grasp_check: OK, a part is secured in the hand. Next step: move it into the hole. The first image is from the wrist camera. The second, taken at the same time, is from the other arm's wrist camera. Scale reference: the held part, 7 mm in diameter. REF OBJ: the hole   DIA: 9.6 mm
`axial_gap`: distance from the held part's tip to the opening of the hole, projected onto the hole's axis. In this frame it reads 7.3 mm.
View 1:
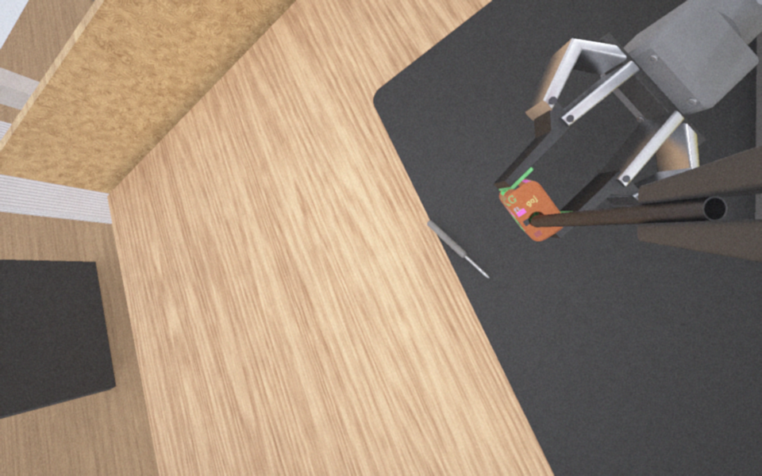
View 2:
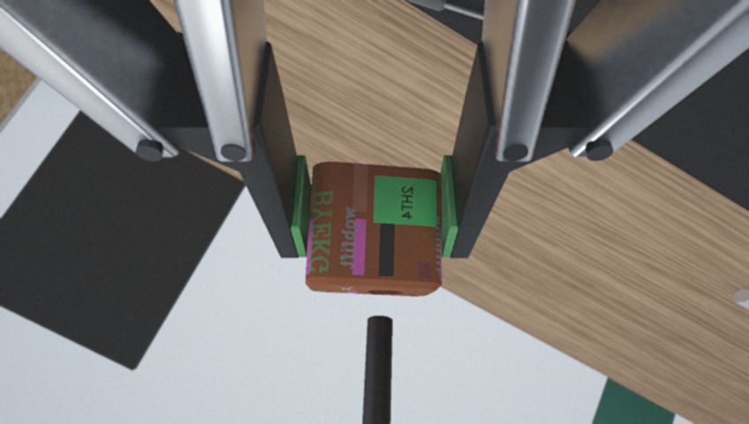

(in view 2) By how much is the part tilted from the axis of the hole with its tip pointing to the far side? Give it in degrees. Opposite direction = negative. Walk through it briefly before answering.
If it were straight, the part would be seen about 86° from end-on
It's seen about 68° from end-on
Its tail end leans 86 - 68 = 18° to the near side, so its tip points to the far side
Answer: 18

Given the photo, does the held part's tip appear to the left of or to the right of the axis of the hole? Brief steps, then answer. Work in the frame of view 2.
Tip at (380, 320), hole at (385, 292)
Gap along the axis ≈ 7.3 mm
Pushed straight in, it lands at (380, 292)
Its miss has a component of 4.4 px left
Scale that way ≈ 3.71 px/mm
Offset = 4.4 / 3.71 = 1.2 mm
Answer: Left

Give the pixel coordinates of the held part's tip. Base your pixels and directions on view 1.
(537, 221)

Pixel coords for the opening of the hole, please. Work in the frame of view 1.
(536, 219)

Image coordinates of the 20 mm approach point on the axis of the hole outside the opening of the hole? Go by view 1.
(546, 226)

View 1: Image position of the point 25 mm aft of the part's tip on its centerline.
(561, 219)

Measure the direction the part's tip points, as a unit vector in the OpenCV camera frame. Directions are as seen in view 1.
[-0.02, -0.01, 1.00]

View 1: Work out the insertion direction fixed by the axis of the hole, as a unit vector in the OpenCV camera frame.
[0.19, -0.24, 0.95]

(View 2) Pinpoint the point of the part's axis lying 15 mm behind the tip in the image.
(378, 376)

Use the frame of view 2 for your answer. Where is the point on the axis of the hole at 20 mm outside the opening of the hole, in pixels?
(383, 370)

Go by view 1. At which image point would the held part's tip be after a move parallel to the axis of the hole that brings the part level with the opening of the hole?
(533, 219)

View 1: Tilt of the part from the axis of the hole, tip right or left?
Left
